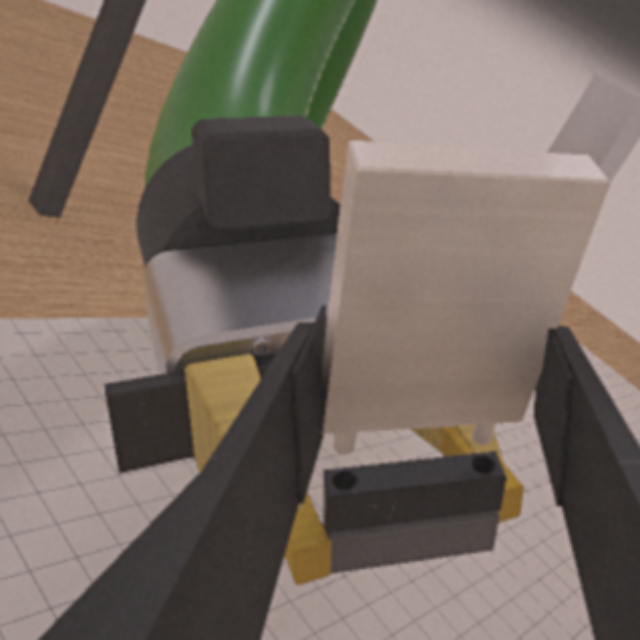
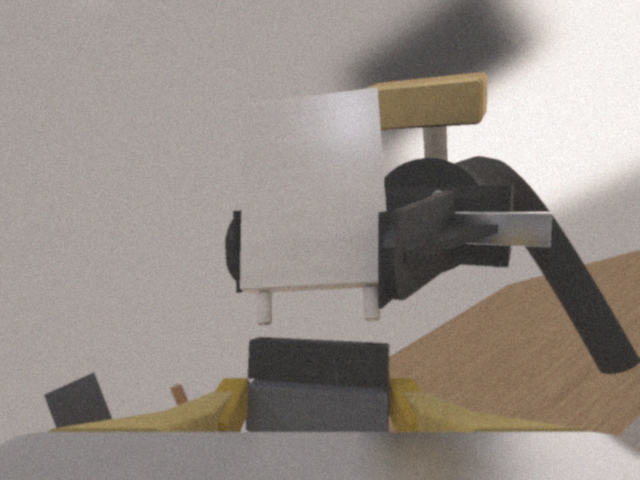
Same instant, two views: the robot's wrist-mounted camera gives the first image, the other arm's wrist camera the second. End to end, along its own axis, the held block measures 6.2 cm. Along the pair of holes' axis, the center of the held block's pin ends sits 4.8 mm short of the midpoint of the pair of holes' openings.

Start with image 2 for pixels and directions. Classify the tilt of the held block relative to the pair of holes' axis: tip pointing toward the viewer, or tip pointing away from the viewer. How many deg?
toward, 7 degrees

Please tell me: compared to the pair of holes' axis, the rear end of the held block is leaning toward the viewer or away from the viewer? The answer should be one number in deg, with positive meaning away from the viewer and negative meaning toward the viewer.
7

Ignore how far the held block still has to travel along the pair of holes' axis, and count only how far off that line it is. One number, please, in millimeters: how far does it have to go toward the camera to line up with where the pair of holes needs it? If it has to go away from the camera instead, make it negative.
-3.0 mm

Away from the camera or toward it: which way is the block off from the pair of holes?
toward

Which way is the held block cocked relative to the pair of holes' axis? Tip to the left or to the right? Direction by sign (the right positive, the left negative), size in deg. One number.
3

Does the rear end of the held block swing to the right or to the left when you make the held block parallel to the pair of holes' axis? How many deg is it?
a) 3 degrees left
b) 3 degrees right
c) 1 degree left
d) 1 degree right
b

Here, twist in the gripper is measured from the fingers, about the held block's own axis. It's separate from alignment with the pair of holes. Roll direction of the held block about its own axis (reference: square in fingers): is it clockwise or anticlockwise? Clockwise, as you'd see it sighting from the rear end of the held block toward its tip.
anticlockwise

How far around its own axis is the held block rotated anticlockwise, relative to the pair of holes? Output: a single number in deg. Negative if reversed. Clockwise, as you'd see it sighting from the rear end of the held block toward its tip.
1
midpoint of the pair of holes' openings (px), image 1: [415, 472]
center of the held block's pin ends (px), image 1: [414, 443]
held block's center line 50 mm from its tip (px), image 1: [466, 231]
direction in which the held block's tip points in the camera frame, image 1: [-0.19, 0.78, 0.60]
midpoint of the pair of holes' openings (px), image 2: [319, 341]
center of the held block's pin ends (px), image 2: [317, 323]
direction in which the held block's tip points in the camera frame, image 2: [0.03, 0.97, -0.24]
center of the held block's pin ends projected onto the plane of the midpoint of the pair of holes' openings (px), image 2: [316, 342]
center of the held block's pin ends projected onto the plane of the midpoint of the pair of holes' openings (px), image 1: [412, 461]

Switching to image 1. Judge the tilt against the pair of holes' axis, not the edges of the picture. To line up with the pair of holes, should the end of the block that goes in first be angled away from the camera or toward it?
toward
